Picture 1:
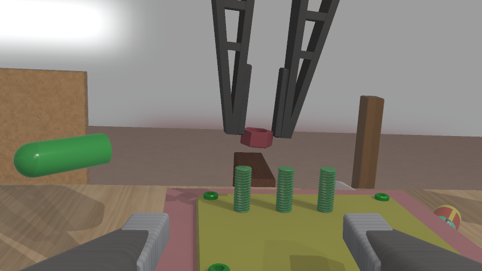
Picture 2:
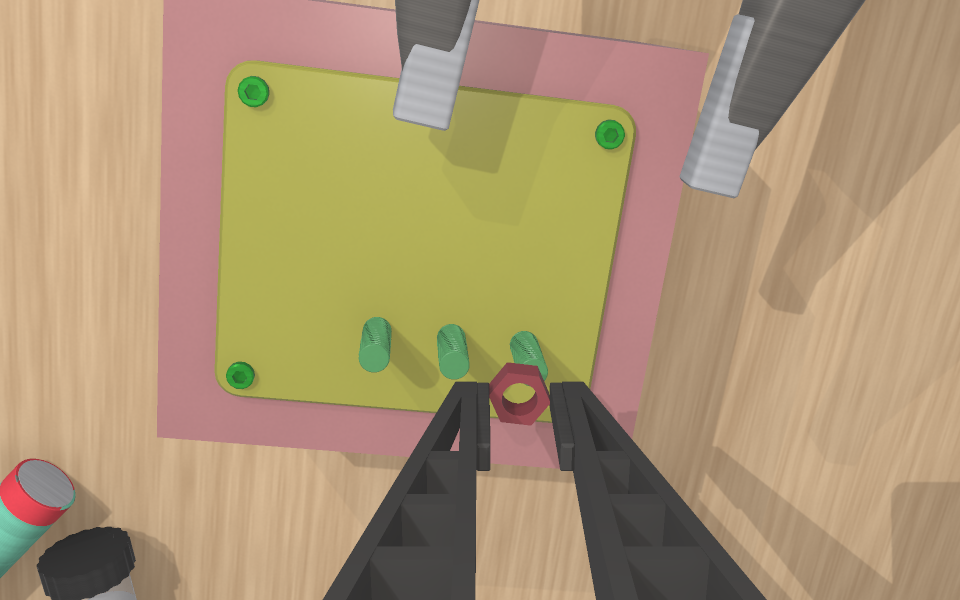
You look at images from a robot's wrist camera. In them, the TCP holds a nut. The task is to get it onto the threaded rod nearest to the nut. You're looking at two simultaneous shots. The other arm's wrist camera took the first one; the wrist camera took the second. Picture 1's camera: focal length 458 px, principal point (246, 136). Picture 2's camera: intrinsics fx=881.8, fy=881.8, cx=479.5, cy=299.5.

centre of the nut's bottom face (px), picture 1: (255, 144)
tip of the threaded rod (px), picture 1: (243, 167)
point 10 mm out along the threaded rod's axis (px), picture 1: (244, 139)
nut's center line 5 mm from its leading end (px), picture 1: (257, 130)
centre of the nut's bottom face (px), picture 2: (518, 387)
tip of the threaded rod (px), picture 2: (533, 373)
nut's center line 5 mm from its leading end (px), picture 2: (519, 399)
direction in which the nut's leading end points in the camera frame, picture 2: [0.00, -0.32, 0.95]
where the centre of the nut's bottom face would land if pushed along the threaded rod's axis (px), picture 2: (513, 369)
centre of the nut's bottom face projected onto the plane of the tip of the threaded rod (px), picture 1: (254, 168)

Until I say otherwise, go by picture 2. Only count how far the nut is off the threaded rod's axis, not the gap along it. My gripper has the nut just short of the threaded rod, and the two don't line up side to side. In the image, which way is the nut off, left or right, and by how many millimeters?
Left, 3 mm

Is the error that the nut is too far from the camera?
No

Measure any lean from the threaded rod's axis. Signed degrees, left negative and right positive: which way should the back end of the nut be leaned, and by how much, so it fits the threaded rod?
+4°

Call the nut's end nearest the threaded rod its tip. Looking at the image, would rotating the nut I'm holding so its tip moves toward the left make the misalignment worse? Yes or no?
No
